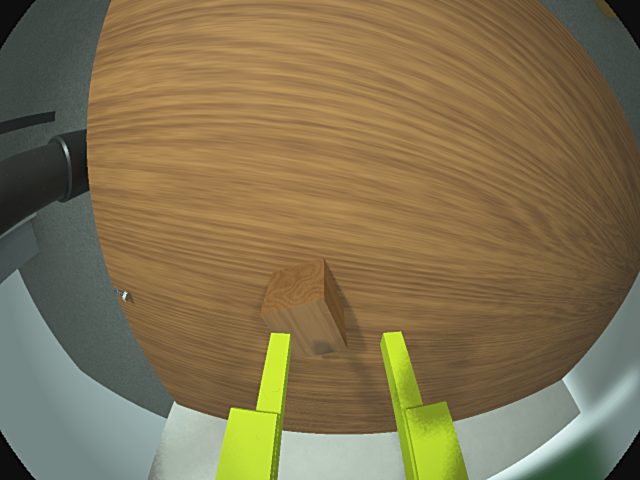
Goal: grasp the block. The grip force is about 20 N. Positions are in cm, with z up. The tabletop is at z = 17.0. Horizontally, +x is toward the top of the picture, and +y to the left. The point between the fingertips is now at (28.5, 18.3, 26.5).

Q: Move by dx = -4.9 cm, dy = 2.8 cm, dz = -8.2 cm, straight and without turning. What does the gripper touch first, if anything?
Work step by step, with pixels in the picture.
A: Path of the gripper's tip: (336, 339) to (302, 306)
Height above the table: 9.5 cm to 1.3 cm
After 4.5 cm, a finger hits the block at (281, 323).
Answer: The block

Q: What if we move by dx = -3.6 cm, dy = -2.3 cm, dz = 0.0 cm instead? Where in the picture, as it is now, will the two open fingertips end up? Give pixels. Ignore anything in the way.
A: (327, 370) and (402, 366)

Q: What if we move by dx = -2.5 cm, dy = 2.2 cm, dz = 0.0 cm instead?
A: (261, 359) and (342, 362)

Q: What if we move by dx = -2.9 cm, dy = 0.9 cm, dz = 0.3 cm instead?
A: (281, 367) and (361, 367)
